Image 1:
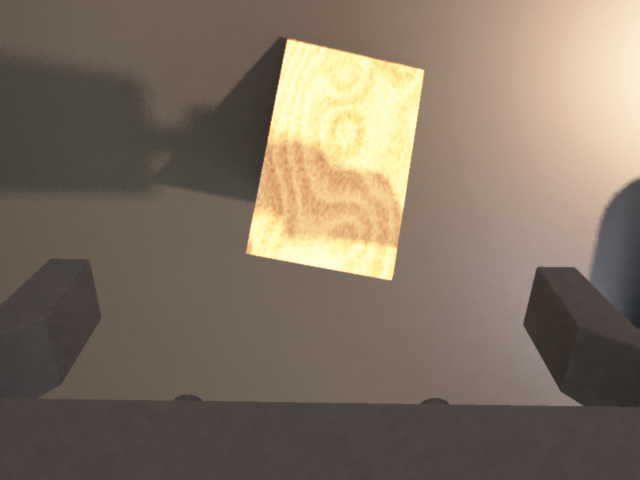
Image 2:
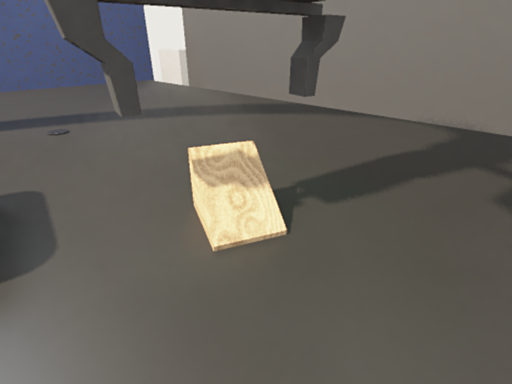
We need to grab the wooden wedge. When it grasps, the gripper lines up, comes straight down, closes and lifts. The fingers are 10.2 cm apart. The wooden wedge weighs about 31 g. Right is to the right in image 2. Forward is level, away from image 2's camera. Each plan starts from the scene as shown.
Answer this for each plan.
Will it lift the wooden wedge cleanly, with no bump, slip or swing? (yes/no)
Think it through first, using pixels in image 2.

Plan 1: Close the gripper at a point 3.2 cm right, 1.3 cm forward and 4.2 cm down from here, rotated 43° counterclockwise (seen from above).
Open fingertips: [260, 195] and [289, 141]
Their height above the table: 2.6 cm
Way in: clear.
The fingers overlap it by 0.5 cm from their tips.
They meet a corner or a slope.
That's too steep for friction to hold.
Answer: no

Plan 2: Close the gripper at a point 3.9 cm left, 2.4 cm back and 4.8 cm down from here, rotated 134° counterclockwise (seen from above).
Open fingertips: [87, 184] and [245, 203]
Their height above the table: 2.0 cm
Way in: clear.
The fingers overlap it by 0.6 cm from their tips.
They meet a corner or a slope.
That's too steep for friction to hold.
Answer: no

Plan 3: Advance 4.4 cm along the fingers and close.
Open fingertips: [151, 190] and [292, 157]
Their height above the table: 2.4 cm
Way in: clear.
The fingers overlap it by 1.6 cm from their tips.
Width at the pads: 4.5 cm
Once gripped, the pads press on it about 5° from head-on.
Weight: about 31 g
Center of mass: [231, 193], 1.2 cm horizontally from the middle of where it's gripped
The pads can hold that.
Answer: yes
